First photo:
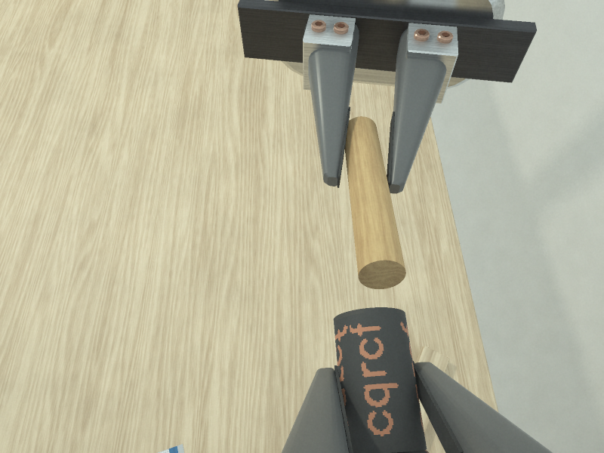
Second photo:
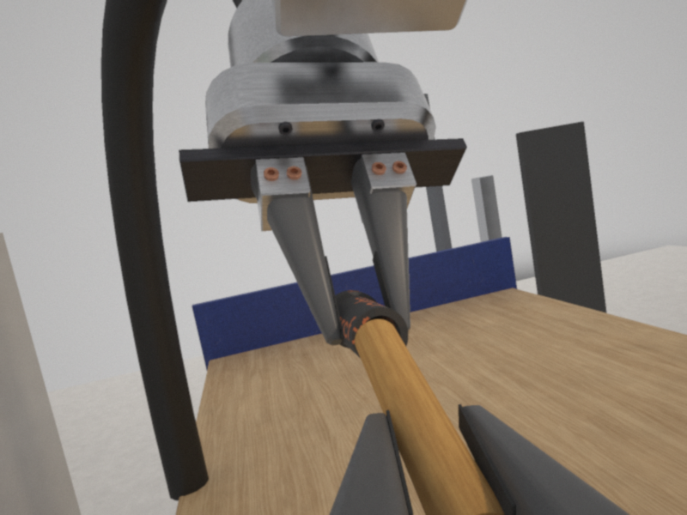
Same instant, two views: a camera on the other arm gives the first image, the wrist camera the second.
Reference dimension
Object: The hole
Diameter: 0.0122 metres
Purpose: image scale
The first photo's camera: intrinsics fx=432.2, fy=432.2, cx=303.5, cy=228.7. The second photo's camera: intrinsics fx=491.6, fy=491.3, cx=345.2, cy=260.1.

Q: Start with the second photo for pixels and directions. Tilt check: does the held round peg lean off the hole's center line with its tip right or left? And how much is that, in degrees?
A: right, 1.2 deg
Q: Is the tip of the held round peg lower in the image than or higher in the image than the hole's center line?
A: higher
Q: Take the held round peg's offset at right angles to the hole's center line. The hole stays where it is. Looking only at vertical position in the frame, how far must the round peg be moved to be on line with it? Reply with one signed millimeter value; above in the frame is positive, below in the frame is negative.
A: -1.4 mm
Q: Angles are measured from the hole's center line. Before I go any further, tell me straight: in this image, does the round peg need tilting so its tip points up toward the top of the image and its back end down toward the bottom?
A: No
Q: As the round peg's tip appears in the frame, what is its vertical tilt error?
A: Tip tilted up
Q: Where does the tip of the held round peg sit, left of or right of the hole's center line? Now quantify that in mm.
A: left, 4.2 mm
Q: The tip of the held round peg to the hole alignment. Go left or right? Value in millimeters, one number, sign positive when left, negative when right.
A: -4.2
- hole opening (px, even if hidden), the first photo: (369, 317)
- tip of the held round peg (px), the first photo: (382, 275)
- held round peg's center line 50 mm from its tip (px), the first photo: (363, 152)
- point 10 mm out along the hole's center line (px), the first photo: (364, 277)
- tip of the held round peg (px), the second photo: (375, 338)
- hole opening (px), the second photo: (380, 336)
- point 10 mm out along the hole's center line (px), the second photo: (391, 343)
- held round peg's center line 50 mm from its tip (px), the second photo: (447, 481)
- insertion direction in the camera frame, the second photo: [-0.22, -0.04, 0.97]
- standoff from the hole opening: 9.6 mm
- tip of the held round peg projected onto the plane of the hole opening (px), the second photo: (366, 332)
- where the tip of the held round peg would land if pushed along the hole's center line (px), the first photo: (387, 314)
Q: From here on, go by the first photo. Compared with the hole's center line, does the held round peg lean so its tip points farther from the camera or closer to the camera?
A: closer
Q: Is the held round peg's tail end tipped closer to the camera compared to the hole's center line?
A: no
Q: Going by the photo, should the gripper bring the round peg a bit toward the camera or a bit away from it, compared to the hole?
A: A bit away from the camera, 1.1 mm.
